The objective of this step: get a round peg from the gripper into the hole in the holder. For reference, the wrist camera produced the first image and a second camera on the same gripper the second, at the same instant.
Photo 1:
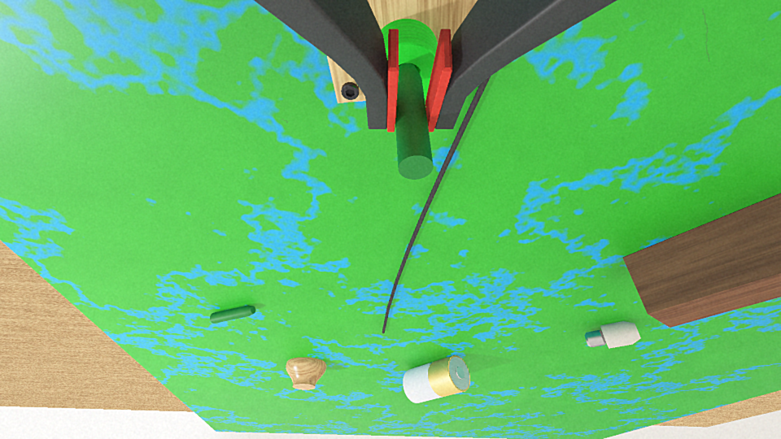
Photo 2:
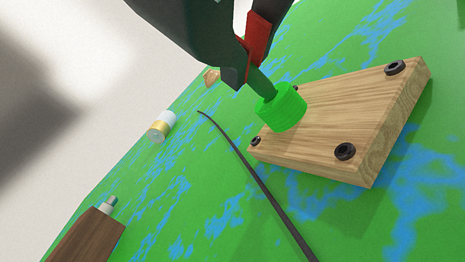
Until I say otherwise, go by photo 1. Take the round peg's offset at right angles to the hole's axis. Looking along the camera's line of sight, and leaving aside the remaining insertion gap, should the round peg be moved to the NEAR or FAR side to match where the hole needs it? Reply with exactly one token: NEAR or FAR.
FAR
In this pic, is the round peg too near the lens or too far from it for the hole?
Too near
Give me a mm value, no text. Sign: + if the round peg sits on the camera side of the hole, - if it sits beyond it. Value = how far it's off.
1.8
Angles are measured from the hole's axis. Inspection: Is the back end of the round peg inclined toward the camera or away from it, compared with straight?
The back end is inclined 2.6° away from the camera.
